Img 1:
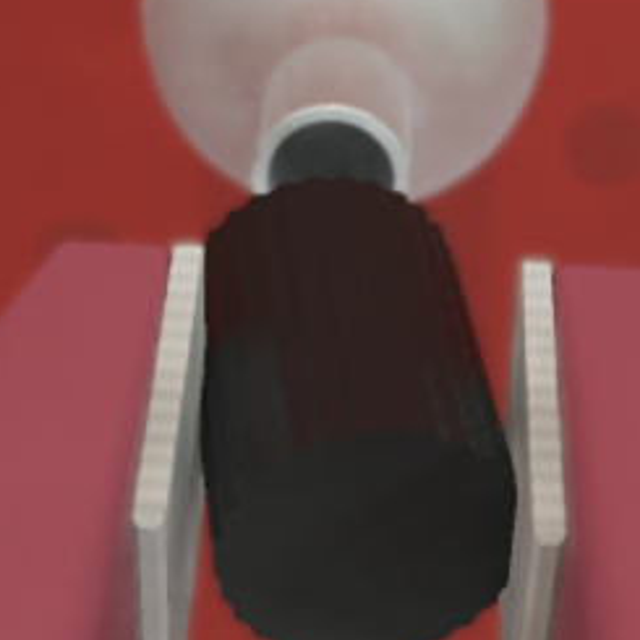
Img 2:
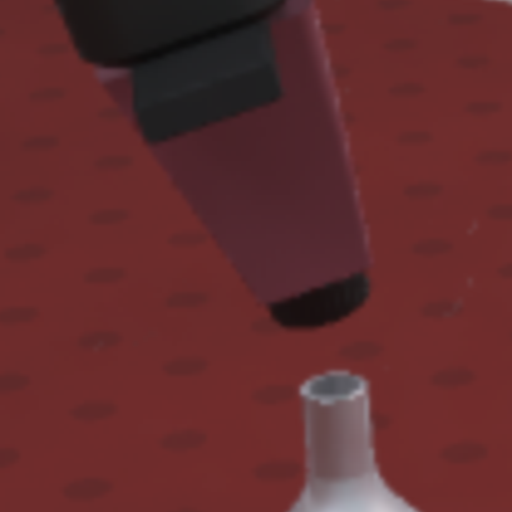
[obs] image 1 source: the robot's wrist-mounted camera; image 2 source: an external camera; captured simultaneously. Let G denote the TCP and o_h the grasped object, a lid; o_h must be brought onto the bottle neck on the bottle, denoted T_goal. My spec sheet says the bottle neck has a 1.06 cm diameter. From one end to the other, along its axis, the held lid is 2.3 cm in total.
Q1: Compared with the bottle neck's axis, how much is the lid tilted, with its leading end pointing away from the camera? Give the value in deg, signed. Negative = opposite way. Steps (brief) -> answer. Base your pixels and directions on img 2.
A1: Leading end at [320, 299]
10 mm back along its center line: [302, 248]
If it were straight, that would be at [314, 242]
The difference has a component of 3.8 px closer to the camera
At about 2.34 px/mm, that's 3.8 / 2.34 = 1.6 mm
Its tail end leans asin(1.6 / 10) = 9° that way, so its leading end points farther from the camera
Final answer: +9

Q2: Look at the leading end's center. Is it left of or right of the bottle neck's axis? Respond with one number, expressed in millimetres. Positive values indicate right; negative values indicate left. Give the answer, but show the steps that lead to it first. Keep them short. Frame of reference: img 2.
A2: Leading end at [320, 299], bottle neck at [333, 386]
Gap along the axis ≈ 15.7 mm
Pushed straight on, it lands at [329, 386]
Its miss has a component of 4.7 px left
Scale that way ≈ 6.27 px/mm
Offset = 4.7 / 6.27 = 0.7 mm
Final answer: -0.7

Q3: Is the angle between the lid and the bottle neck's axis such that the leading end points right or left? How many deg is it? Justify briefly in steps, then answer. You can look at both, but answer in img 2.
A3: Leading end at [320, 299]
10 mm back along its center line: [302, 248]
If it were straight, that would be at [314, 242]
The difference has a component of 12.2 px left
At about 6.41 px/mm, that's 12.2 / 6.41 = 1.9 mm
Its tail end leans asin(1.9 / 10) = 11° that way, so its leading end points right
Final answer: 11 deg right
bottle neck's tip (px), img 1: [331, 180]
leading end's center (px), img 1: [322, 288]
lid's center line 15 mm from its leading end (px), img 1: [353, 451]
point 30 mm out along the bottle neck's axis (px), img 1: [312, 388]
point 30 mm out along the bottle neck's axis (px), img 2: [316, 216]
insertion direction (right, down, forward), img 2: [0.01, 0.91, 0.41]
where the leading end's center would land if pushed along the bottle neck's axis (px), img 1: [330, 190]

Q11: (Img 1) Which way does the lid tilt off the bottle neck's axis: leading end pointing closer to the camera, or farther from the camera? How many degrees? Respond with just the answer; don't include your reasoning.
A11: 11 deg closer

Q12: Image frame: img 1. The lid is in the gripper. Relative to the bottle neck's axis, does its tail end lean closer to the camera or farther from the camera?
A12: farther
